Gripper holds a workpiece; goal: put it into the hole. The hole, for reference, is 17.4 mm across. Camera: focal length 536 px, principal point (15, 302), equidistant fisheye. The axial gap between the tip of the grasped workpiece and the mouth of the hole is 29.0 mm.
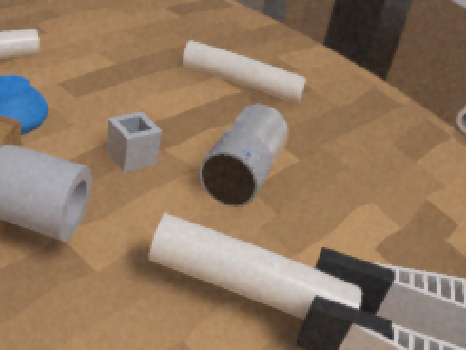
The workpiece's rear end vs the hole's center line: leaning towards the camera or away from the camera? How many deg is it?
0°

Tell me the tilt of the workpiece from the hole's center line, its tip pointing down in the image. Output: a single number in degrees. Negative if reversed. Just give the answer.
0

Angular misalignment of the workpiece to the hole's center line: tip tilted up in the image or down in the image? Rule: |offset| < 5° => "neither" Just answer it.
neither

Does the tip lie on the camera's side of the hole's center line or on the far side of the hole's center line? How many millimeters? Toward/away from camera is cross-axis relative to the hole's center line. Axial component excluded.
Hard to tell from this view: probably between 0.0 mm and 10.0 mm to the far side. I'd look again from closer, or from another side.
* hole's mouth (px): (76, 204)
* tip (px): (157, 236)
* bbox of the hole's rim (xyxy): [65, 179, 86, 228]
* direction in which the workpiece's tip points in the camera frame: [-0.88, -0.35, 0.33]
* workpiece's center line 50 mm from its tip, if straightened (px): (296, 289)
